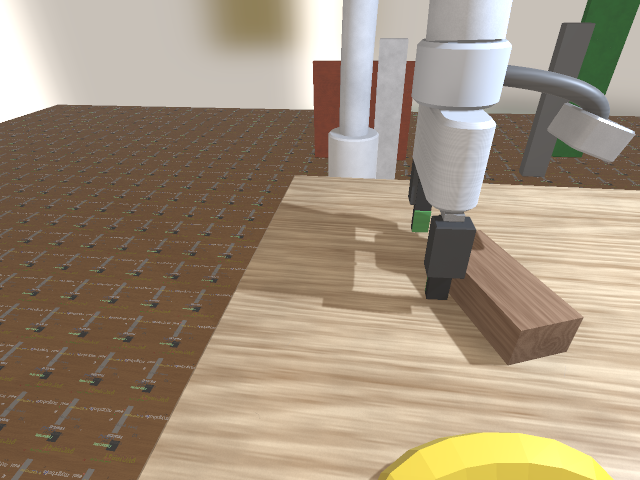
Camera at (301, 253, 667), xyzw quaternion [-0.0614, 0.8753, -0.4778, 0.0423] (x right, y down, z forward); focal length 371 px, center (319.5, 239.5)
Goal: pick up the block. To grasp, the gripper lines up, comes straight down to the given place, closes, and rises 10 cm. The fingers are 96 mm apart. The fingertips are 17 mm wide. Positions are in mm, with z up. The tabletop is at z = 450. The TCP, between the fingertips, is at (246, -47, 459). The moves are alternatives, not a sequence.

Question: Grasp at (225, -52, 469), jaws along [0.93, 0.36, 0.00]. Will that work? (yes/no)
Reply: yes

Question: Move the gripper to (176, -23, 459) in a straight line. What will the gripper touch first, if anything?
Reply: The block

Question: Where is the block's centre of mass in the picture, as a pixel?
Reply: (492, 287)

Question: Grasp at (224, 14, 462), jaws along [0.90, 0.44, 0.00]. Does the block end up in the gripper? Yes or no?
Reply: No

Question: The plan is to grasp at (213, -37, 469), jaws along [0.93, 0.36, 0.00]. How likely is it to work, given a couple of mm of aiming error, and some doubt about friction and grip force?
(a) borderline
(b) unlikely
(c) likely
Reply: c

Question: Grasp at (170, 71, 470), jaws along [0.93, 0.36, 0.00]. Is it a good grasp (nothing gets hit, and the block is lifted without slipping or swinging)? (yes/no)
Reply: no

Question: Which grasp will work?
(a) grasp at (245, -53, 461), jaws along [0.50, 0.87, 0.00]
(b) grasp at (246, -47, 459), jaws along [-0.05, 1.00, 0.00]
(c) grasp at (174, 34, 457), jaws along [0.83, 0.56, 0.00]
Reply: (c)

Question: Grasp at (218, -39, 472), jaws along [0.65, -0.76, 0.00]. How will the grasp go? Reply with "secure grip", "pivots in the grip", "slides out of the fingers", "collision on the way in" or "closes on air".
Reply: collision on the way in
